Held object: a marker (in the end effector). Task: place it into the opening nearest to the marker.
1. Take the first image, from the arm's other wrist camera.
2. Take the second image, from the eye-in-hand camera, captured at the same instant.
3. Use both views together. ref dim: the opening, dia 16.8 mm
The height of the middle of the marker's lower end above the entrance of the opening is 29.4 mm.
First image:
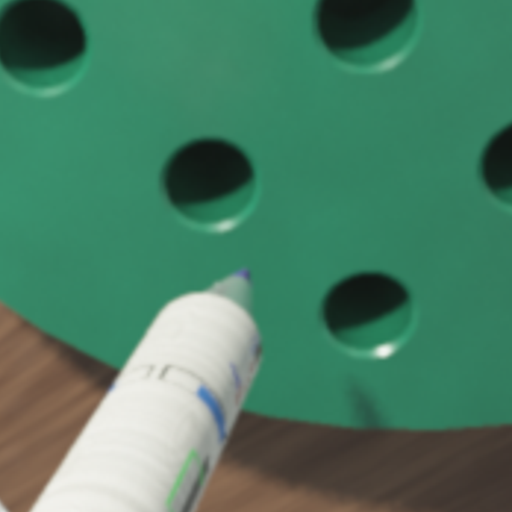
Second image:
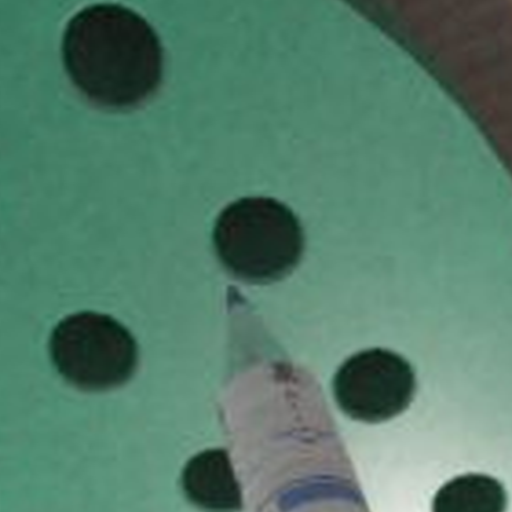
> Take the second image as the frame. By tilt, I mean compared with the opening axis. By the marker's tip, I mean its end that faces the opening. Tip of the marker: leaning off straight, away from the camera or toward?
Toward
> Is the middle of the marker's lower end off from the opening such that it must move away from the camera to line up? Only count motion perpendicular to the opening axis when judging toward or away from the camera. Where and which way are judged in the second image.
yes
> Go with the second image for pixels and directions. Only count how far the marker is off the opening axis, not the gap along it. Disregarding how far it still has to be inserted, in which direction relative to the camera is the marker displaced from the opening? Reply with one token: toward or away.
toward
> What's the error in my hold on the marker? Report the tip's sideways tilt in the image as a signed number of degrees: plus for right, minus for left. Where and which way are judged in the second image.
-9°
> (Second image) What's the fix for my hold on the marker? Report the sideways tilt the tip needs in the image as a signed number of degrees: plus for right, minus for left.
9°
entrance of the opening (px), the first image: (210, 185)
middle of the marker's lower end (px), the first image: (245, 273)
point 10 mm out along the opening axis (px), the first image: (208, 206)
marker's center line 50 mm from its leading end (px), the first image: (174, 404)
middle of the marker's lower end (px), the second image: (231, 288)
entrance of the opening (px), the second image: (257, 240)
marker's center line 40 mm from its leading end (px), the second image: (286, 447)
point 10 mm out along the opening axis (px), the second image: (260, 264)
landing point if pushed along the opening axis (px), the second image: (226, 214)
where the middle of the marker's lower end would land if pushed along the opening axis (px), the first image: (246, 203)
